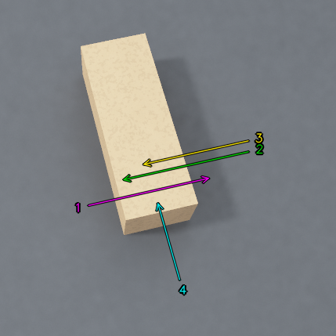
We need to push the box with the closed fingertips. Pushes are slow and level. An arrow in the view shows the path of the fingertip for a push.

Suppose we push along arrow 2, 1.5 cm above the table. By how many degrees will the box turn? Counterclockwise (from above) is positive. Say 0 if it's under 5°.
-40
